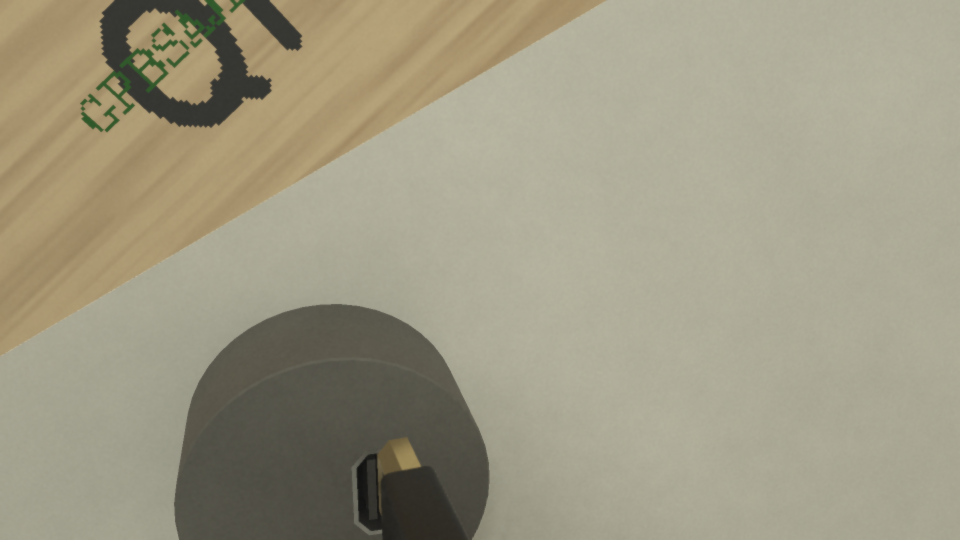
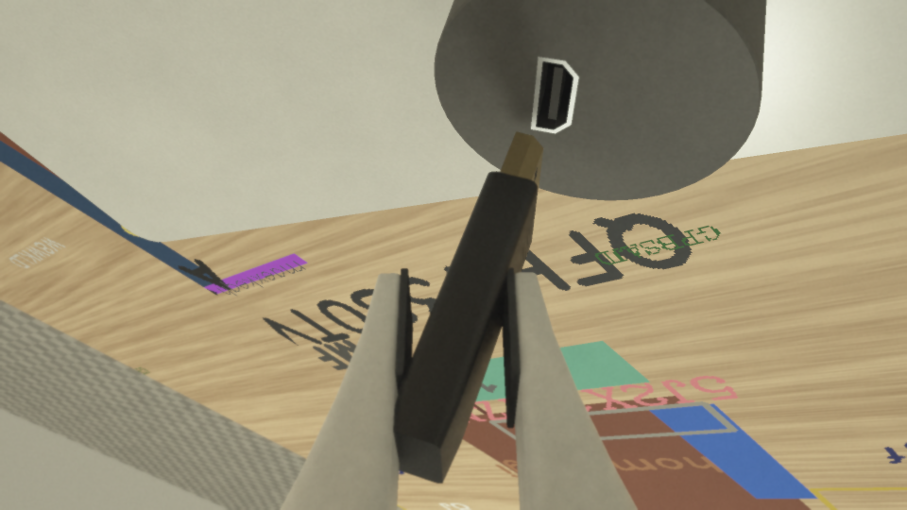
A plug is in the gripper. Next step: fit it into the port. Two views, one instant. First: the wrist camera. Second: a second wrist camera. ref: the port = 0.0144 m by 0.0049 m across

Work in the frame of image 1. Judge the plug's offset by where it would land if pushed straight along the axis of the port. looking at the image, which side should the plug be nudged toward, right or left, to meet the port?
left
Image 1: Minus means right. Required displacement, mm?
3.4 mm
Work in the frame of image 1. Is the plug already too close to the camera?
Yes
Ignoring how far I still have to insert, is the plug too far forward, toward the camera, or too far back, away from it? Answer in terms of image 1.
It's too far forward.
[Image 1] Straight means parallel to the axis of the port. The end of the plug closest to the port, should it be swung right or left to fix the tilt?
It should be swung right.
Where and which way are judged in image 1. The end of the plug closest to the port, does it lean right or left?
It leans left.
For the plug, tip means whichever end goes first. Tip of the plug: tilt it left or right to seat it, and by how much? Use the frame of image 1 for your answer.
Right by 5°
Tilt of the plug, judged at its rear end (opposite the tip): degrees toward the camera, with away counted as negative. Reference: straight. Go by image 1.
-2°
